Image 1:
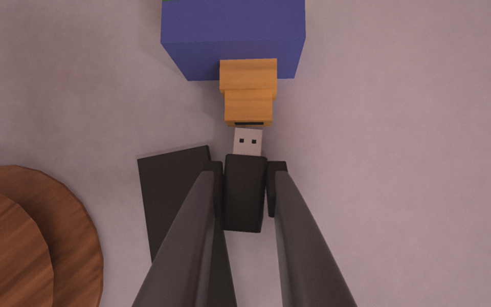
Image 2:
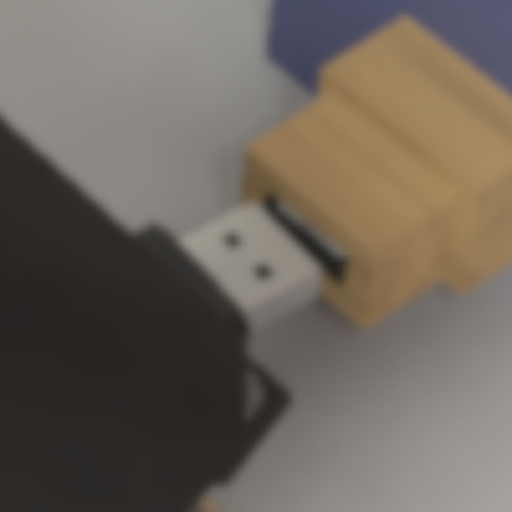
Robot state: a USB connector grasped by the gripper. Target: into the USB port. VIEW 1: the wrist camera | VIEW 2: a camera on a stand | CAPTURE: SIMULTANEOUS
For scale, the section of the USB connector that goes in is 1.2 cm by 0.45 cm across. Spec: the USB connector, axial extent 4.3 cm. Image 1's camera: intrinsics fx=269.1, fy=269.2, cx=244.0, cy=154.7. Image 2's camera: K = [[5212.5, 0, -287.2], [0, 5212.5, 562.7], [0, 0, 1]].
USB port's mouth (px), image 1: (249, 123)
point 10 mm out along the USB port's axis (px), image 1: (249, 146)
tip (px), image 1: (248, 129)
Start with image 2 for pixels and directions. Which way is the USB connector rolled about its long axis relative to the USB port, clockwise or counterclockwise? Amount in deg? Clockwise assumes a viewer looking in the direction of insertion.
clockwise, 4.0 degrees
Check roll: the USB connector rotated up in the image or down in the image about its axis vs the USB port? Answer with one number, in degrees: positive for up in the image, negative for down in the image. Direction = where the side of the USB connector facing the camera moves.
-4.0
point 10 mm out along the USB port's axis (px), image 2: (236, 282)
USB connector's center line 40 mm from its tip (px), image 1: (241, 222)
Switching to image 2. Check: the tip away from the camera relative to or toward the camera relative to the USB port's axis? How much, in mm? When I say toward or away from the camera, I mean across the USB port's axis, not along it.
0 mm
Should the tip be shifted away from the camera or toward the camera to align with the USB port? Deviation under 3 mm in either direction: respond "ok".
ok
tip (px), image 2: (286, 247)
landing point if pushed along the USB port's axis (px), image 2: (304, 236)
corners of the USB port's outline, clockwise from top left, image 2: (265, 188), (348, 255), (344, 288), (262, 222)
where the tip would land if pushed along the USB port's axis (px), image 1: (248, 123)
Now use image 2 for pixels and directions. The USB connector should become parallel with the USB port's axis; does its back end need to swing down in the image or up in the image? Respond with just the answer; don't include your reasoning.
down
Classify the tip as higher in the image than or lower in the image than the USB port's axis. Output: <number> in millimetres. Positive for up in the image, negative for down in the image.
0
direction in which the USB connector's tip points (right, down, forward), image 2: [0.82, -0.44, 0.37]
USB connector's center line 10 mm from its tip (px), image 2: (213, 286)
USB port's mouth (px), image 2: (304, 238)
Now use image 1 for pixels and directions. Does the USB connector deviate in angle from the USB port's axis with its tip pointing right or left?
right
